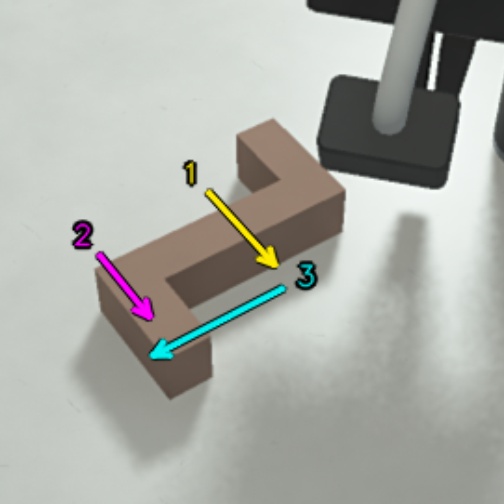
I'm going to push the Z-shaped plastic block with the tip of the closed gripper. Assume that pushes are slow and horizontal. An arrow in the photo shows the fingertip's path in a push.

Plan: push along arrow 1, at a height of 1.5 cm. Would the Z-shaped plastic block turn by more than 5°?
Yes
